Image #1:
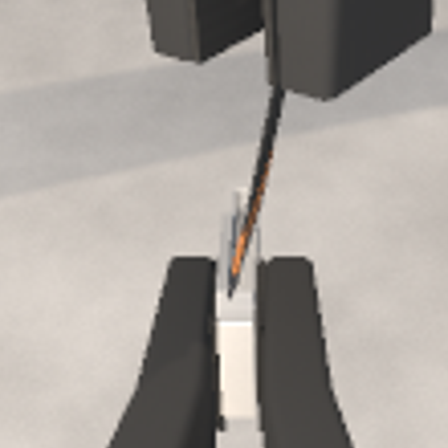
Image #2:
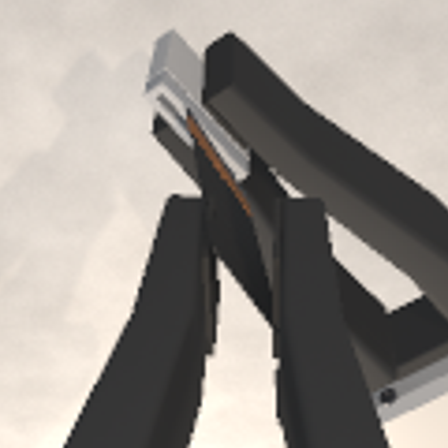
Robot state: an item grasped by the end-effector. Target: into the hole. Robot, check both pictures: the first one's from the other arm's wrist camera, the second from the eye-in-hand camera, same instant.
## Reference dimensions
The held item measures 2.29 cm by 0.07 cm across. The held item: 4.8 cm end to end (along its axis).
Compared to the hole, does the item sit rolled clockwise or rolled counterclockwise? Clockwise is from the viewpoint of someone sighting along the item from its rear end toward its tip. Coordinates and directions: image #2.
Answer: clockwise
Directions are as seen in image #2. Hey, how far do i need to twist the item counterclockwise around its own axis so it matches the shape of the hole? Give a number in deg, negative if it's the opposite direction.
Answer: 8
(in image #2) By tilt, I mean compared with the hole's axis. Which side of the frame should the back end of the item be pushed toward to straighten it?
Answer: Left
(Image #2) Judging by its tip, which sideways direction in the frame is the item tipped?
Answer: Left
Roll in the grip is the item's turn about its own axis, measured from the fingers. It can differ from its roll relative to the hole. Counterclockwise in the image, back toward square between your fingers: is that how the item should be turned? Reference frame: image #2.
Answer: No
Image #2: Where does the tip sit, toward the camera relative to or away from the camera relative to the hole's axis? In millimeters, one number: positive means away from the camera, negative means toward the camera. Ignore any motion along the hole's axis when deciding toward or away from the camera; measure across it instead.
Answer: 3
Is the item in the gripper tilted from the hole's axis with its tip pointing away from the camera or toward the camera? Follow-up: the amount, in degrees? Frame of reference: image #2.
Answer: away, 8 deg
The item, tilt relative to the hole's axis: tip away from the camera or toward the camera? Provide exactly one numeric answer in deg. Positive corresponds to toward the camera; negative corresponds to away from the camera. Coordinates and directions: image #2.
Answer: -8
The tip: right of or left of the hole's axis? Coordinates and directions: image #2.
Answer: right
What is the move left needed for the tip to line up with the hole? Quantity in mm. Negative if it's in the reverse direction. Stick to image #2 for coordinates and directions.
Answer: 4
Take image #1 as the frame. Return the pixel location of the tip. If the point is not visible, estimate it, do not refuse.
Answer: [245, 249]
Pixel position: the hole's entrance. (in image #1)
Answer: [238, 232]
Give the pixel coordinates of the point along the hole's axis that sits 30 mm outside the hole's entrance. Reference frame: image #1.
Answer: [233, 35]
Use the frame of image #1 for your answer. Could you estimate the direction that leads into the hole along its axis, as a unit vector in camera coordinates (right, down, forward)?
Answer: [0.00, 0.88, 0.47]
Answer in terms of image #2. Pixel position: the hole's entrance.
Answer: [196, 136]
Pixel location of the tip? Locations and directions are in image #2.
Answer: [216, 152]
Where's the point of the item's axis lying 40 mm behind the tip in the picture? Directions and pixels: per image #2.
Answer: [243, 267]
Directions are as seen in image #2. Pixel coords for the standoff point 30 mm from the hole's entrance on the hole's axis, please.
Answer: [186, 234]
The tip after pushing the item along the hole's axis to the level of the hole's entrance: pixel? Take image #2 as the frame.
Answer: [216, 150]
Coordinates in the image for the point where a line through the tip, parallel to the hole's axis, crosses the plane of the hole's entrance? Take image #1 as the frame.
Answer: [245, 252]
